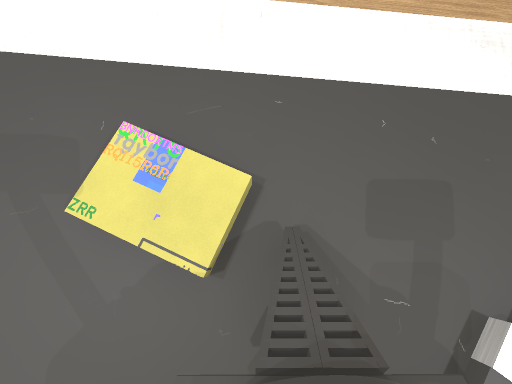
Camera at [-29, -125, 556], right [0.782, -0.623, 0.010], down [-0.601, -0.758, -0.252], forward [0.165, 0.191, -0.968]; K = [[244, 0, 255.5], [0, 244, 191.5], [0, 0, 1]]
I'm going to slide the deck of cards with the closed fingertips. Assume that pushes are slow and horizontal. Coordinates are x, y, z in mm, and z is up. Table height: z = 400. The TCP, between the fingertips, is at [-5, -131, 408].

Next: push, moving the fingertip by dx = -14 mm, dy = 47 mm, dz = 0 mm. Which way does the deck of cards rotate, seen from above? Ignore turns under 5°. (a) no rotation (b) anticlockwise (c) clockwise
b
